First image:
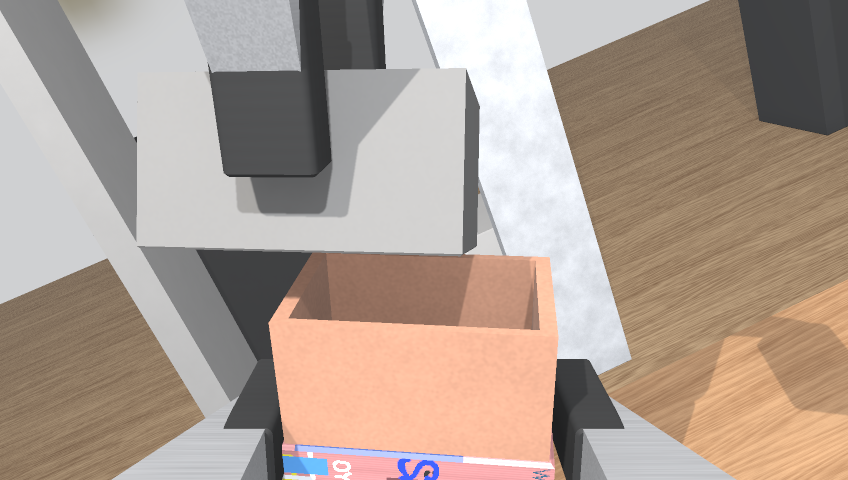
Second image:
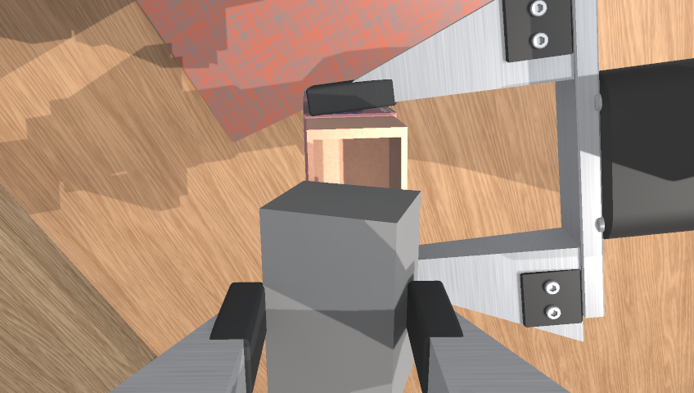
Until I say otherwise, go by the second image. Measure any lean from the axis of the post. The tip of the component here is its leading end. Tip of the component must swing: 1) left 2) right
1
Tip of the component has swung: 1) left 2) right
2
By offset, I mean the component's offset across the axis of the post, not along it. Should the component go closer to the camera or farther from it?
Closer
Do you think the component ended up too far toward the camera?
No
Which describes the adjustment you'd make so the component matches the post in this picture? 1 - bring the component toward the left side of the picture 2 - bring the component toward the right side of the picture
2
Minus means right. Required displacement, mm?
-4 mm
